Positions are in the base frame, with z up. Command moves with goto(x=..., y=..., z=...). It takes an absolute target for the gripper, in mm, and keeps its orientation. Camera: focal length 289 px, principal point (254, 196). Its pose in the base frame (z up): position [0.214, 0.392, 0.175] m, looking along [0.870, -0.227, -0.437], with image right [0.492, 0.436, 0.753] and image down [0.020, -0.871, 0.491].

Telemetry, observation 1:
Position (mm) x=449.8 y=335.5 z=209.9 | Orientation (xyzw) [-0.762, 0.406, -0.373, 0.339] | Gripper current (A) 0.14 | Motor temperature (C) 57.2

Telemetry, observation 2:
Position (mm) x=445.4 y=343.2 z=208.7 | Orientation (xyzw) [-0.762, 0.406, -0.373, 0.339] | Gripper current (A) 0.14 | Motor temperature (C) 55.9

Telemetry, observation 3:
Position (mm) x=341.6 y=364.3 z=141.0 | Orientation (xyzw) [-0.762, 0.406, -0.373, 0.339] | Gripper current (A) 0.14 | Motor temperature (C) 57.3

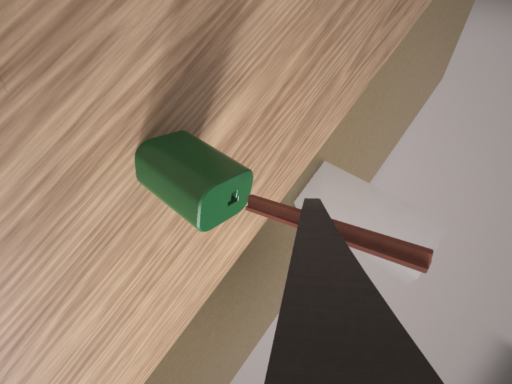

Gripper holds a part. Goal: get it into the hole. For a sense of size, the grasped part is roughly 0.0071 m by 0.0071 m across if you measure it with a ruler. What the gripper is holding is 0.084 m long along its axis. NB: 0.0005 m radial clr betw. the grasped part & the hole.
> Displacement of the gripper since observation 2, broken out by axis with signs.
x=-103.8 y=21.1 z=-67.7

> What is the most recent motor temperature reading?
57.3 C
